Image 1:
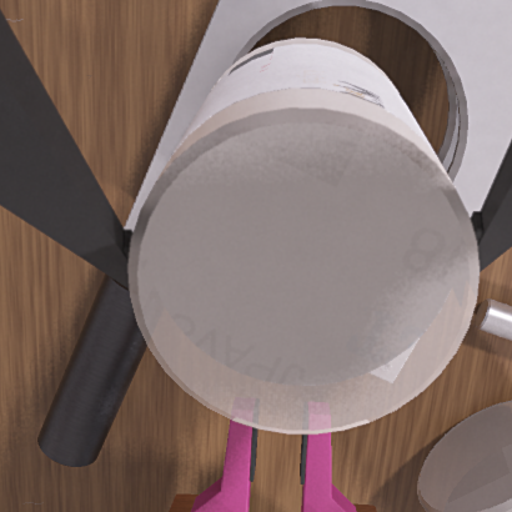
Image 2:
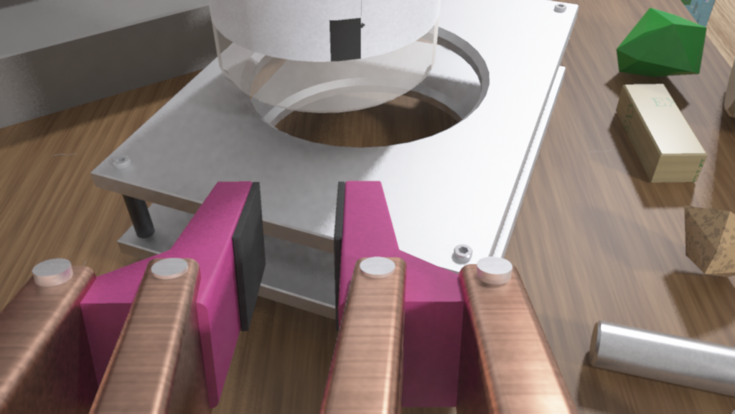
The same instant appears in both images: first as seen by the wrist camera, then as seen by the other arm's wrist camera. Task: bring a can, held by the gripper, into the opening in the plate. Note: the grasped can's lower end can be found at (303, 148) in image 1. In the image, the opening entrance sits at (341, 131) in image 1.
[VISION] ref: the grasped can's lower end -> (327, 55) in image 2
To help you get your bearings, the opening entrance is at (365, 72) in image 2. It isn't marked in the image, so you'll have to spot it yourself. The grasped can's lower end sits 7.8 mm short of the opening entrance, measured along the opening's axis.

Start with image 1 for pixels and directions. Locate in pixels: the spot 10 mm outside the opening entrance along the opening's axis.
(341, 139)

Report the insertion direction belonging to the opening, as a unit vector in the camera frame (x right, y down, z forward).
[0.04, -0.39, 0.92]

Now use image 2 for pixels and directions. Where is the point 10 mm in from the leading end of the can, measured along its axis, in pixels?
(326, 23)

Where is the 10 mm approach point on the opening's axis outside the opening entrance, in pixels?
(364, 41)

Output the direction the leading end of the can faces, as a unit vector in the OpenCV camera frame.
[-0.01, 0.74, 0.67]

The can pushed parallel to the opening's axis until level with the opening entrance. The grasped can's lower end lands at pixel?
(329, 80)

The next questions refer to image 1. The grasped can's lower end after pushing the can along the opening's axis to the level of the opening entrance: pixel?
(304, 142)

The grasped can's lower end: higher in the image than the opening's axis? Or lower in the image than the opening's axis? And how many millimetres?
lower, 3.3 mm

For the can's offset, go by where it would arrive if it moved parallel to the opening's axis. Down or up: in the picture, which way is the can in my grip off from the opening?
down

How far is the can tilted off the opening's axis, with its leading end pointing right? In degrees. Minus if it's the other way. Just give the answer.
-1
